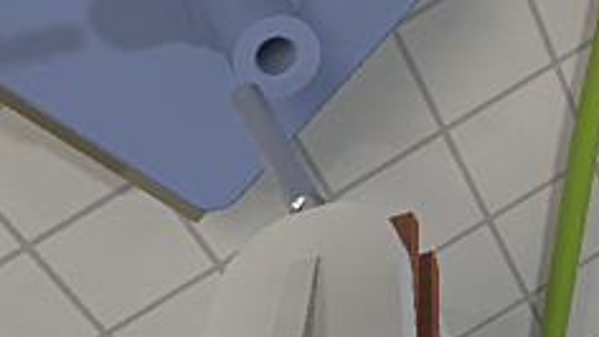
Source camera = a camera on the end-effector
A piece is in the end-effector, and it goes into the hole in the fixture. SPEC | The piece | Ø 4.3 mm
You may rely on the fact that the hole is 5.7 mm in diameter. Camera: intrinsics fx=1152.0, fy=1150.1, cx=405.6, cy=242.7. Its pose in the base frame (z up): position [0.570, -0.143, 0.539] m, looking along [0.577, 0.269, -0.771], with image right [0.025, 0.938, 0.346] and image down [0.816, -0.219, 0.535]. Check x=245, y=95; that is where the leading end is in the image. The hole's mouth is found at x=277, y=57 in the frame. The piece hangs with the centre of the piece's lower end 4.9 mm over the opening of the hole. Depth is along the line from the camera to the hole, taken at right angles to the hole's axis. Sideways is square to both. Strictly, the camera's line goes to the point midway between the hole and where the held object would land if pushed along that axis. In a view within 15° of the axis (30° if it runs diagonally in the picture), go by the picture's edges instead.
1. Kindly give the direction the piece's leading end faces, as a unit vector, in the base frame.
[0.00, 0.00, -1.00]
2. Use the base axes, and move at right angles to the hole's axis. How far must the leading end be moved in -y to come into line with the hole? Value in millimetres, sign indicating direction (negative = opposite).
-5.8
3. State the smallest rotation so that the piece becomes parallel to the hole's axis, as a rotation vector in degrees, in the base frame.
[0, 0, 0]
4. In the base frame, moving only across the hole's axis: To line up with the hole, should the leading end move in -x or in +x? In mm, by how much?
-x, 2.2 mm
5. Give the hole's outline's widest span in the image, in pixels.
41 px
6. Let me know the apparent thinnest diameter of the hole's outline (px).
37 px
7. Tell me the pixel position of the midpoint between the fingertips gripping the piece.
x=340, y=258
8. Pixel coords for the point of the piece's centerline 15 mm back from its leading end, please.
x=274, y=148
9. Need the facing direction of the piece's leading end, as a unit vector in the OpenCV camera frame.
[-0.35, -0.53, 0.77]
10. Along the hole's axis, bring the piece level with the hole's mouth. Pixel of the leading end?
x=237, y=80
